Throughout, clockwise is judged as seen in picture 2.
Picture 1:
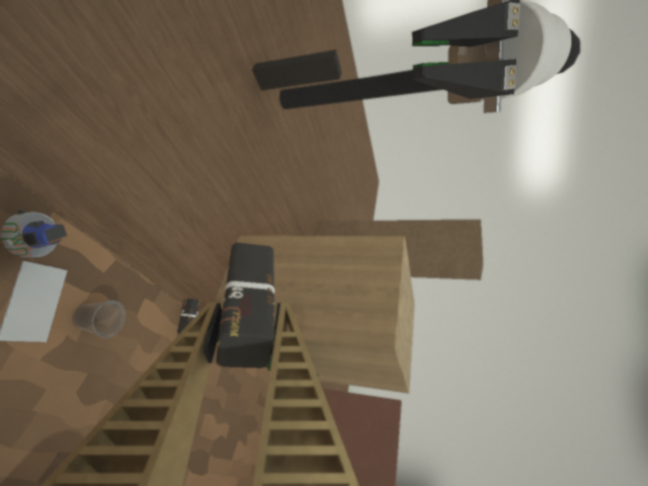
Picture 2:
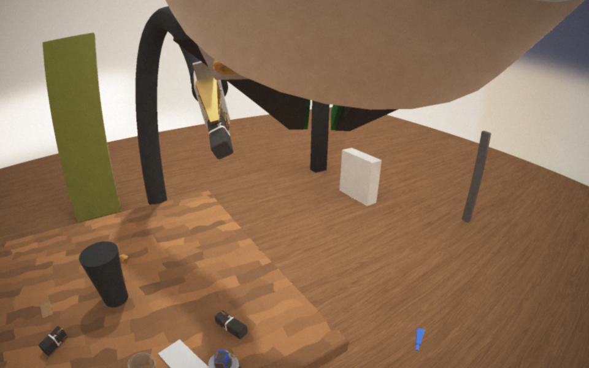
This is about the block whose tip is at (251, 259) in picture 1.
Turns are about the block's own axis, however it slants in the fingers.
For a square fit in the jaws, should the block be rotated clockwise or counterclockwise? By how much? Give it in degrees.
Clockwise, 13.5°
